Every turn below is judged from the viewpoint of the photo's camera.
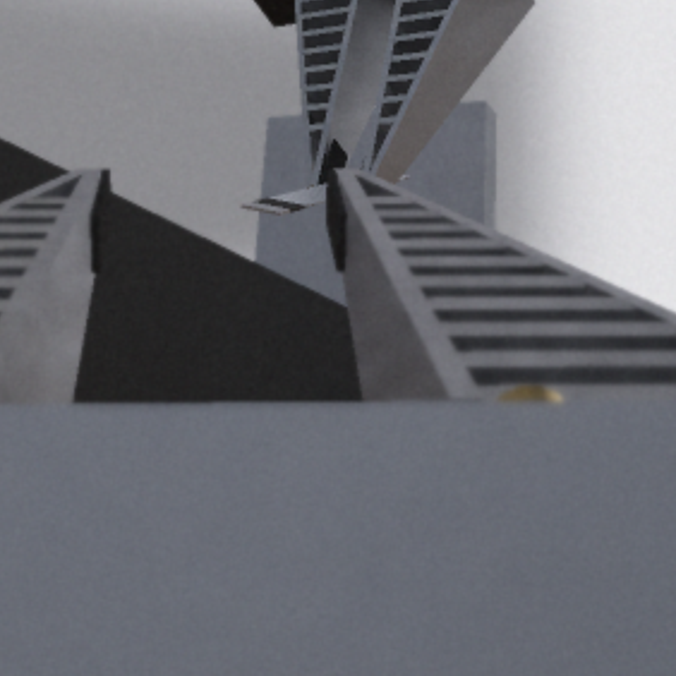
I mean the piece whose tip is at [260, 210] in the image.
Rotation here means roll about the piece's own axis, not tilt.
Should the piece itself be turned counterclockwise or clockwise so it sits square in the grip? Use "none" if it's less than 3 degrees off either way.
Counterclockwise

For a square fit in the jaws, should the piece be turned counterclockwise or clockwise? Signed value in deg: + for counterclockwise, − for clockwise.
12
